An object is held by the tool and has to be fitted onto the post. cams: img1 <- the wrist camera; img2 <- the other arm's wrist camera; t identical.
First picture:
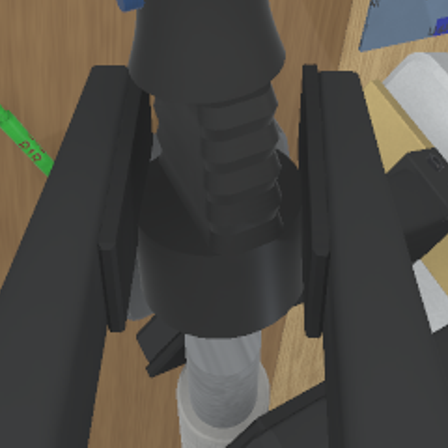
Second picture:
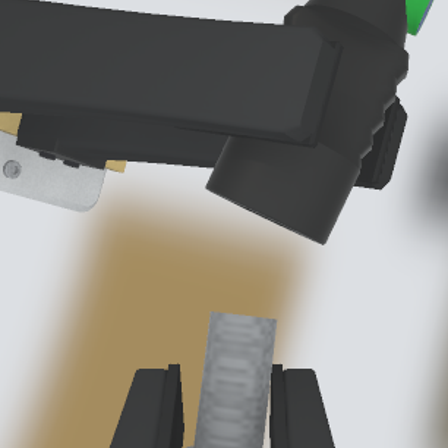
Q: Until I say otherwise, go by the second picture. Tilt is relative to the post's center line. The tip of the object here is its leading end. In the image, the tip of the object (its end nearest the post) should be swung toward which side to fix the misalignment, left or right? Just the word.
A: right
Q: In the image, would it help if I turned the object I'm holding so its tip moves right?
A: Yes
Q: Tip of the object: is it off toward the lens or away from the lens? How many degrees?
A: Away from the lens, 8°
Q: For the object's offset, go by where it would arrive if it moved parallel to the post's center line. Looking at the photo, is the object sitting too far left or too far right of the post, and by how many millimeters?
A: Too far right, 1 mm
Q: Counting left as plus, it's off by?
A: -1 mm
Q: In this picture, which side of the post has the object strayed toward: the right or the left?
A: It has strayed toward the right.
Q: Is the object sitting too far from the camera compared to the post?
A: No
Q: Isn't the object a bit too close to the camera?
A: Yes
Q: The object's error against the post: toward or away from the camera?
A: Toward
